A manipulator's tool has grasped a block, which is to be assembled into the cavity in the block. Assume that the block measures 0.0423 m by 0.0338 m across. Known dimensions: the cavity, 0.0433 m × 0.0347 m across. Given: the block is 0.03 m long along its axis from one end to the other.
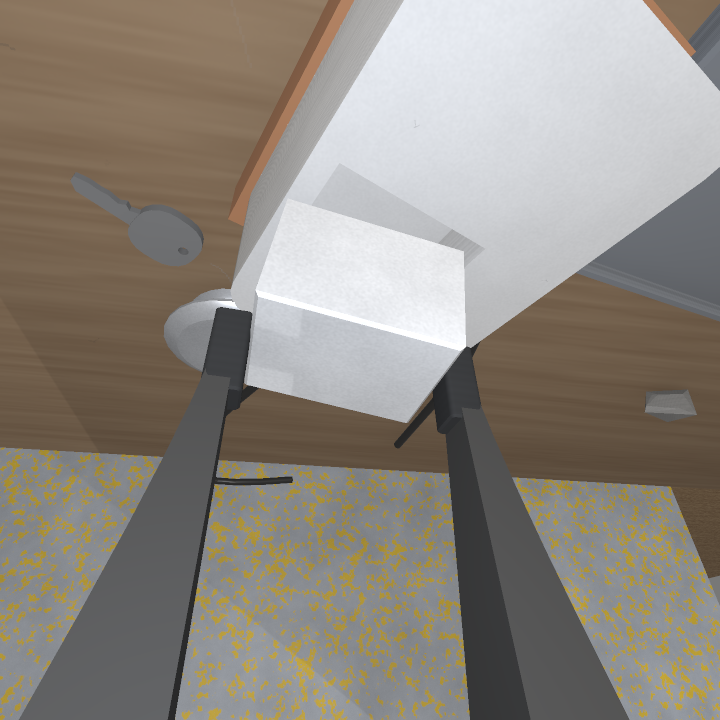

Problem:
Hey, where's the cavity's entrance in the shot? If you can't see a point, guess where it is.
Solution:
[376, 257]
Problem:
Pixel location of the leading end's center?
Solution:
[359, 274]
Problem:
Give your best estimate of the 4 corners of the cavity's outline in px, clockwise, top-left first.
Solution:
[339, 162], [485, 248], [401, 323], [270, 266]
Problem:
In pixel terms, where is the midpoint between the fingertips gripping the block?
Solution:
[347, 338]
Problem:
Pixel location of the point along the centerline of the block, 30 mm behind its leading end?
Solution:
[343, 368]
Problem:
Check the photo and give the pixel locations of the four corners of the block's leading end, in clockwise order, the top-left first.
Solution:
[291, 200], [459, 250], [412, 332], [274, 295]
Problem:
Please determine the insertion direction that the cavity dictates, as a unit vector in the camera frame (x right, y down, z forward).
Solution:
[-0.01, -0.81, 0.58]
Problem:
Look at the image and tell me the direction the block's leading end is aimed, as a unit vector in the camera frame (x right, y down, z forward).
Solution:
[0.12, -0.80, 0.59]
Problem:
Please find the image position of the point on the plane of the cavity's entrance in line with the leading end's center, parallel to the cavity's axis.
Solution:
[359, 266]
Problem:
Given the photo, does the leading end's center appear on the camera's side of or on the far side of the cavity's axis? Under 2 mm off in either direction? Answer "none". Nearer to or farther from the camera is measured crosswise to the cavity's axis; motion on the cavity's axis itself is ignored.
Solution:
Far side
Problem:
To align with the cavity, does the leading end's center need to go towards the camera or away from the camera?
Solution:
Towards
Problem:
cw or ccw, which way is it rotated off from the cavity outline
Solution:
ccw
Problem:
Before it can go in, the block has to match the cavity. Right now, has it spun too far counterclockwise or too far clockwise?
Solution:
counterclockwise
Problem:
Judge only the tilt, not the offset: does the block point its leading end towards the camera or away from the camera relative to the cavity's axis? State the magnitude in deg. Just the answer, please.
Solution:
Away, 1 degree
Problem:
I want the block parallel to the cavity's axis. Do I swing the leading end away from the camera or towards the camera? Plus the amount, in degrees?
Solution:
Towards, 1 degree
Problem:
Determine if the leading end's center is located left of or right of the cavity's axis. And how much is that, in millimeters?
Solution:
Left, 4 mm
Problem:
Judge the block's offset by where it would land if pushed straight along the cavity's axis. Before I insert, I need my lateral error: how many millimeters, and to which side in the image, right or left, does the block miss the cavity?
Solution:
4 mm, left
